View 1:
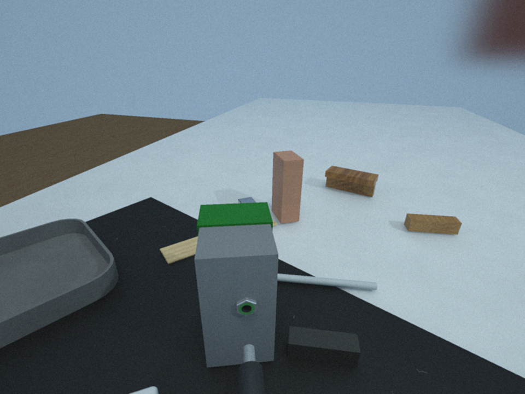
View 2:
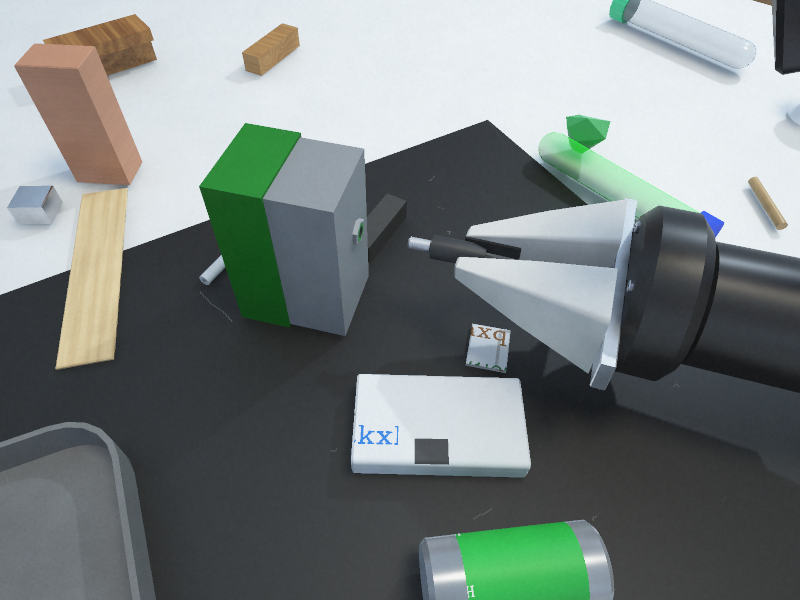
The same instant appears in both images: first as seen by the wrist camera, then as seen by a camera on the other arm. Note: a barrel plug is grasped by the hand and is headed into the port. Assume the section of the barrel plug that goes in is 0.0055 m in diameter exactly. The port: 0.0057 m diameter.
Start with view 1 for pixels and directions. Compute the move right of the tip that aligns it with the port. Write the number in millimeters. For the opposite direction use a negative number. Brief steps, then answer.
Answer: Tip at (248, 346), port at (246, 308)
Gap along the axis ≈ 22.9 mm
Pushed straight in, it lands at (245, 308)
Its miss has a component of 0.9 px left
Scale that way ≈ 1.83 px/mm
Offset = 0.9 / 1.83 = 0.5 mm
Final answer: 0.5
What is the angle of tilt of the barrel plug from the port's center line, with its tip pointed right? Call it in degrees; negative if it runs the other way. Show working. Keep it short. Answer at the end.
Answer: Tip at (248, 346)
20 mm back along its center line: (251, 390)
If it were straight, that would be at (251, 390)
The difference has a component of 0.2 px left
At about 2.42 px/mm, that's 0.2 / 2.42 = 0.1 mm
Its tail end leans asin(0.1 / 20) = 0° that way
Final answer: 0
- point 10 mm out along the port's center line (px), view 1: (247, 324)
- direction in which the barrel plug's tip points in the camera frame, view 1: [-0.11, -0.42, 0.90]
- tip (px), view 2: (408, 242)
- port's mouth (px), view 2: (360, 232)
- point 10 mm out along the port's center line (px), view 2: (381, 236)
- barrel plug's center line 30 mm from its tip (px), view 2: (473, 254)
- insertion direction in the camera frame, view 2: [-0.97, -0.21, 0.14]
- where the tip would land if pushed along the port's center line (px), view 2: (360, 232)
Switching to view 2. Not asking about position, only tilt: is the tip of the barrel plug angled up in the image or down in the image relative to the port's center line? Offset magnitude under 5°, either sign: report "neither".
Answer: neither
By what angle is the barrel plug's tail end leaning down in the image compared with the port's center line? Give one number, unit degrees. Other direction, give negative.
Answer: 0
